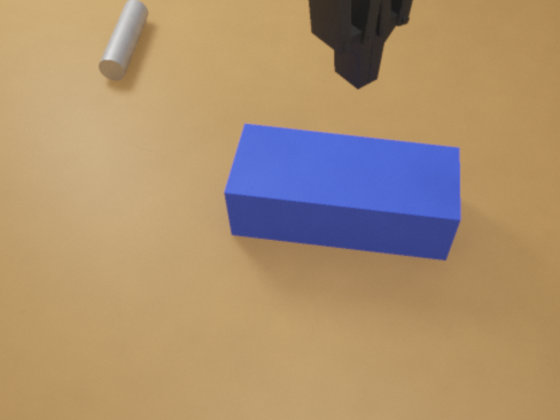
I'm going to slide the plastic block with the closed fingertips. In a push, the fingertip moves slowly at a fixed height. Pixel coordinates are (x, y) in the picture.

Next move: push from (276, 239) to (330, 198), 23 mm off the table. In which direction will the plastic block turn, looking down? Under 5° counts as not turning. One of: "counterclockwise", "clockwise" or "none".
clockwise
